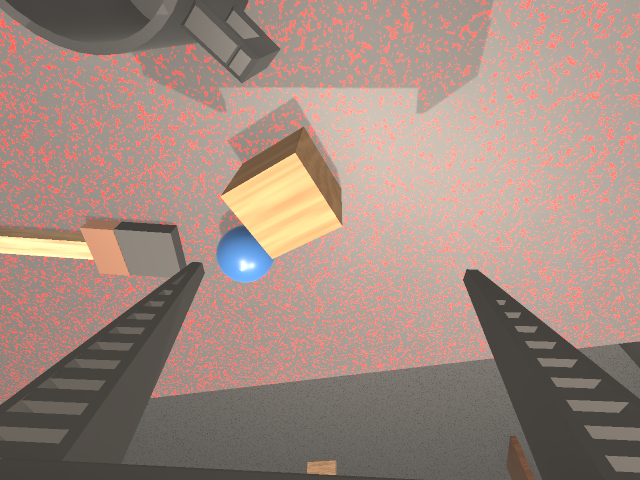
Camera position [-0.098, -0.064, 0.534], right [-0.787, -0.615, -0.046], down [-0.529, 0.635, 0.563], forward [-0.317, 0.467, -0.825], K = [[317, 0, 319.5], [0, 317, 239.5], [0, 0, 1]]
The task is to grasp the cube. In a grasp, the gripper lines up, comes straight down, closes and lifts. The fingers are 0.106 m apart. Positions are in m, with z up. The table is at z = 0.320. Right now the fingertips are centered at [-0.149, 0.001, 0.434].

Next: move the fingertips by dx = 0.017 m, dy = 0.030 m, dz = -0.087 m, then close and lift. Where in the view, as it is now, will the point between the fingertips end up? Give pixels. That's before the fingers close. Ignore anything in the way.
[285, 199]

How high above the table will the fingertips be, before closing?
0.027 m

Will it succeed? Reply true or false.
true
